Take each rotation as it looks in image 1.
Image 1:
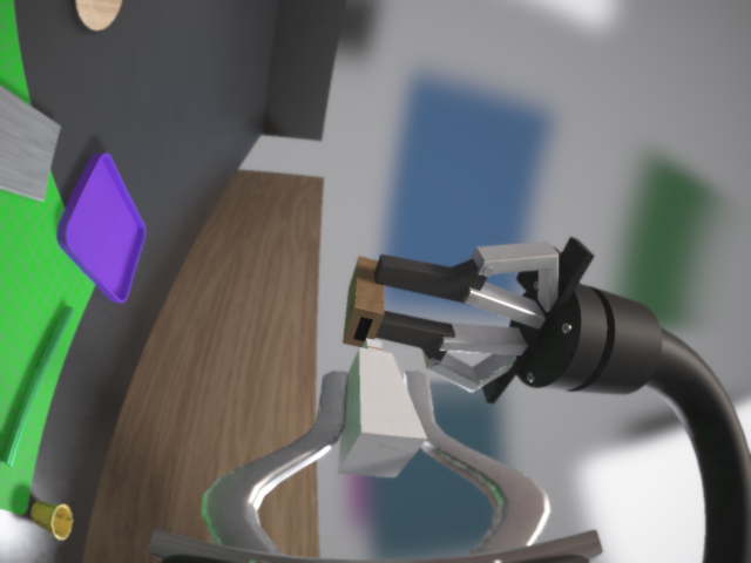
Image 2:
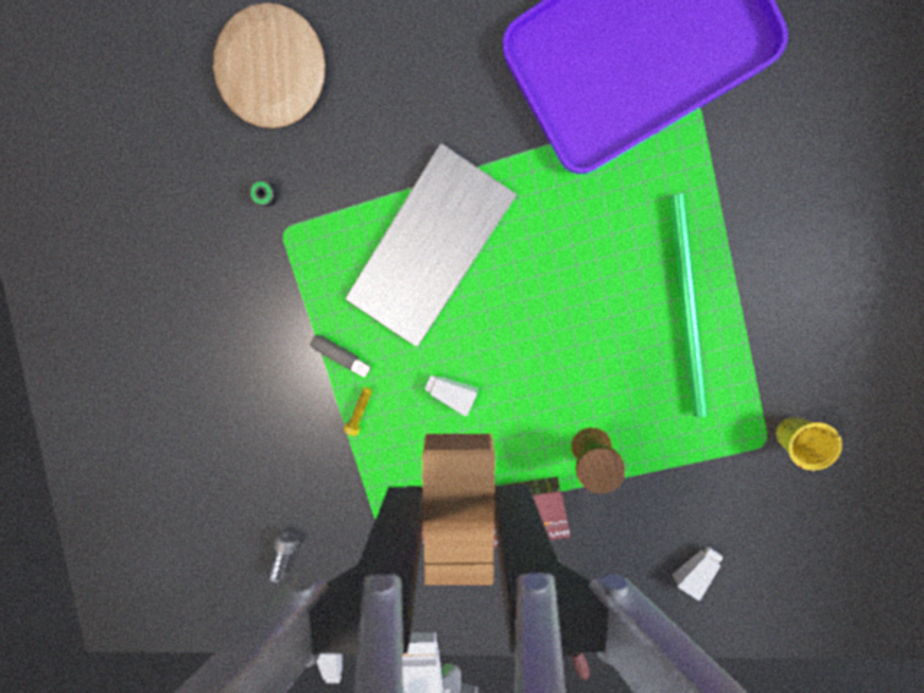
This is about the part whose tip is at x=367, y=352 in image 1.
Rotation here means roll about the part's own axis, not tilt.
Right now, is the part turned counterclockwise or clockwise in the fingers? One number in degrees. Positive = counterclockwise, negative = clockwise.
-20
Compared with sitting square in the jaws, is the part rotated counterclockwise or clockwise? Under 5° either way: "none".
clockwise
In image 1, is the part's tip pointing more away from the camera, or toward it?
away
